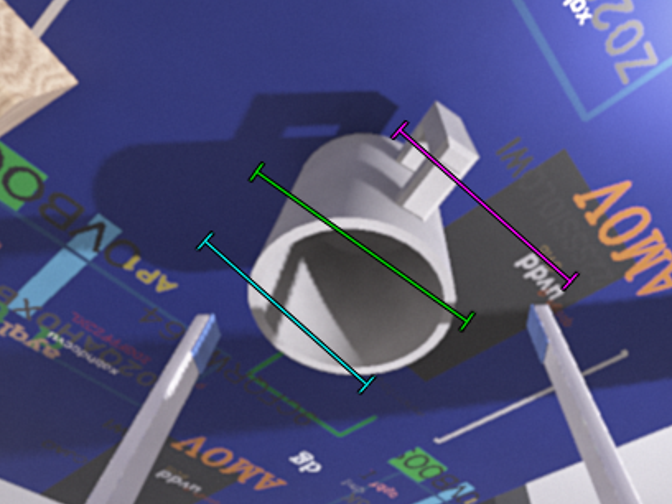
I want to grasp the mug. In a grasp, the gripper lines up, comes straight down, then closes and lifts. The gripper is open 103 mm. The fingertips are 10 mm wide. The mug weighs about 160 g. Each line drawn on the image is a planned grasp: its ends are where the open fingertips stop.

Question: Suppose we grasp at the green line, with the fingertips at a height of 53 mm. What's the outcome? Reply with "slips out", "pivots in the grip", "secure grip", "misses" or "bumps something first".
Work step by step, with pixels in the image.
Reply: Open fingertips: (256, 171) and (467, 321)
Way in: clear.
The fingers overlap it by 23 mm from their tips.
Width at the pads: 67 mm
Once gripped, the pads press on it about 10° from head-on.
Weight: about 160 g
Center of mass: (369, 225), 1 mm horizontally from the middle of where it's gripped
The pads can hold that.
Answer: secure grip
